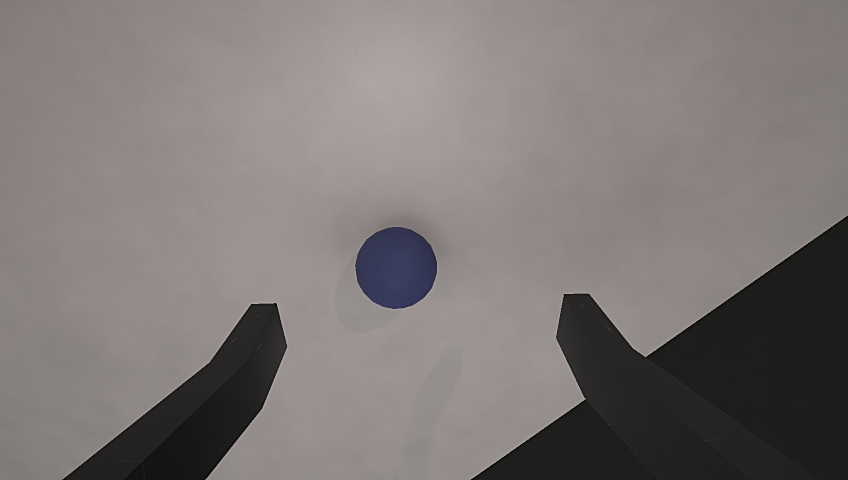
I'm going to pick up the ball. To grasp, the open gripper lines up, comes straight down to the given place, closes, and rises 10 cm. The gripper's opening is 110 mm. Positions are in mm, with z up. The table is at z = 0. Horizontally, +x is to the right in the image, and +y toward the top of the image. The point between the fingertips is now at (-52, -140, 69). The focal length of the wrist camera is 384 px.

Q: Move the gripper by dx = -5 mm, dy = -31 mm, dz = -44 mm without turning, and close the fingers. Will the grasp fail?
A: Yes.

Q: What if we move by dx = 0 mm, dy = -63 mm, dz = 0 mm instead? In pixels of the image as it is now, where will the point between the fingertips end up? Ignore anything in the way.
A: (421, 425)

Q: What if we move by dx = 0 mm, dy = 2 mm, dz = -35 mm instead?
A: (420, 270)
